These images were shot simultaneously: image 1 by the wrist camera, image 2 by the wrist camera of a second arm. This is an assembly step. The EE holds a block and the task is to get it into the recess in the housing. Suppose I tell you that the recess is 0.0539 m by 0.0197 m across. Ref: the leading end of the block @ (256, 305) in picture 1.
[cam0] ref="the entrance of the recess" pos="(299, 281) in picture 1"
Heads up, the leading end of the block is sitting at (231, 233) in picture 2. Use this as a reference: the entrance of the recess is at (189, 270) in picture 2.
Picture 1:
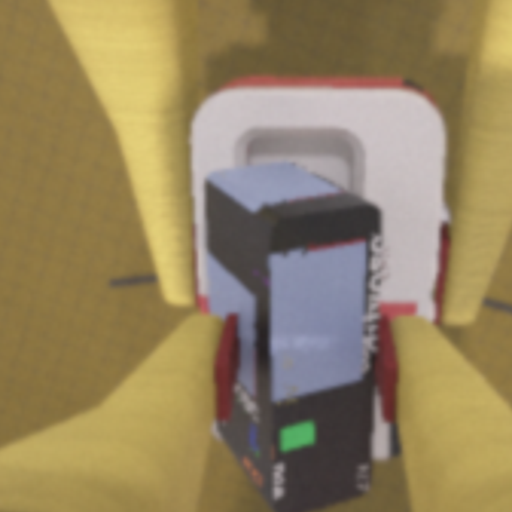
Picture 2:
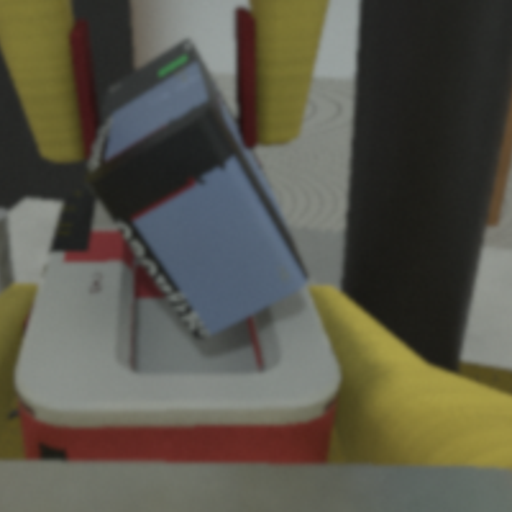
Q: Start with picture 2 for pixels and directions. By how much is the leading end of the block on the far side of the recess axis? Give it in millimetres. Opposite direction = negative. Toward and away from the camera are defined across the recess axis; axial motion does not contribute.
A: 3.5
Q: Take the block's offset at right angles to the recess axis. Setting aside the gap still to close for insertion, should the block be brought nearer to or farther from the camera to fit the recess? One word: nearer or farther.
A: nearer
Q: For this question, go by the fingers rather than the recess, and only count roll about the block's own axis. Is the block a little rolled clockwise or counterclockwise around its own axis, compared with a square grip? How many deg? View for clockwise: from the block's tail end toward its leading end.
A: 0°
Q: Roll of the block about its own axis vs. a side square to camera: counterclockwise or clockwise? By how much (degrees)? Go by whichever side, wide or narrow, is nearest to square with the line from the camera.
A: 8° clockwise
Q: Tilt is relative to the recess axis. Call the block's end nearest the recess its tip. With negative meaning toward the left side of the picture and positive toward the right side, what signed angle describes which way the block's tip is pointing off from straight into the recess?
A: +31°
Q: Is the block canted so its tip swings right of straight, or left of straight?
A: Right
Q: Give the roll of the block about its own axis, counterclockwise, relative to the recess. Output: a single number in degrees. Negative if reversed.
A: 0
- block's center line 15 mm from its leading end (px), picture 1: (291, 339)
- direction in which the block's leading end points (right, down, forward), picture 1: [-0.42, -0.37, 0.83]
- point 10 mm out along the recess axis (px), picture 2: (190, 217)
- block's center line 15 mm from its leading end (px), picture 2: (187, 162)
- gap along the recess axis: 5.6 mm
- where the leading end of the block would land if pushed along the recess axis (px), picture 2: (230, 262)
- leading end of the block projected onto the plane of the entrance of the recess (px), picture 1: (261, 294)
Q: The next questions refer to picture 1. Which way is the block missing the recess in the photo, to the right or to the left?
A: It's missing it to the left.
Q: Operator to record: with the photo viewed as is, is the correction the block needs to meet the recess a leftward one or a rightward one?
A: Rightward
